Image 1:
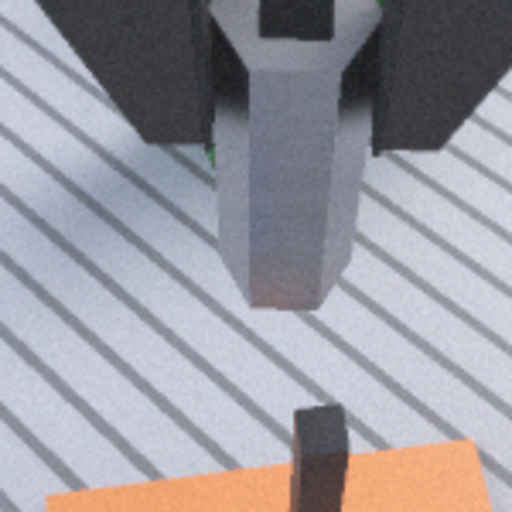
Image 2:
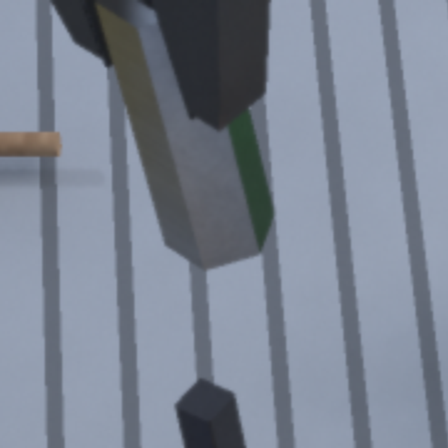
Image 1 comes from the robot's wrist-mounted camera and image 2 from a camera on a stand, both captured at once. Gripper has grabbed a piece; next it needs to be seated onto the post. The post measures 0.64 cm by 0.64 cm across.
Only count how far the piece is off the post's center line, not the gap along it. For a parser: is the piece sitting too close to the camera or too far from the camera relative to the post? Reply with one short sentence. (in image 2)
It is too far from the camera.

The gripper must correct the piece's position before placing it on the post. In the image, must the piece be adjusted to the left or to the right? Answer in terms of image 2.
To the left

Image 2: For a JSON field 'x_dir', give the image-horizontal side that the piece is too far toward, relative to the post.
right

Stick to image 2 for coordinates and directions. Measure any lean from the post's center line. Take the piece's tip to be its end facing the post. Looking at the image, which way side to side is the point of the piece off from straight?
Right

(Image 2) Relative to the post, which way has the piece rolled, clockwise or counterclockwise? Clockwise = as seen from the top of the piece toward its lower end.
Clockwise

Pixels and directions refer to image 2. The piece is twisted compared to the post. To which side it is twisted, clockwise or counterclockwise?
Clockwise
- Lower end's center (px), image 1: (285, 259)
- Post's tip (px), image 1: (322, 429)
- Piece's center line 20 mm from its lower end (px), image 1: (289, 167)
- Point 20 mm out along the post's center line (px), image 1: (329, 354)
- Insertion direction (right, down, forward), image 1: [-0.02, 0.64, 0.77]
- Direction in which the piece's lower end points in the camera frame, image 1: [-0.02, 0.59, 0.81]
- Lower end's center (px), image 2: (220, 231)
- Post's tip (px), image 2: (204, 399)
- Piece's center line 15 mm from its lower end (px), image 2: (200, 153)
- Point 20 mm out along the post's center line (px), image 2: (182, 297)
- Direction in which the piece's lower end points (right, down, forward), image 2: [0.05, 0.59, 0.81]
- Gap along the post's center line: 20 mm
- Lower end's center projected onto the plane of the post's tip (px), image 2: (241, 334)
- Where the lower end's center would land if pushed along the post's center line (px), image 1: (282, 341)

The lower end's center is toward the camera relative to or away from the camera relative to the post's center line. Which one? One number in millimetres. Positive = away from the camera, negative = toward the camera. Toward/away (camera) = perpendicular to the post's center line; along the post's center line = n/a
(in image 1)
12

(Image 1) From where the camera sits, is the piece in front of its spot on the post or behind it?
behind
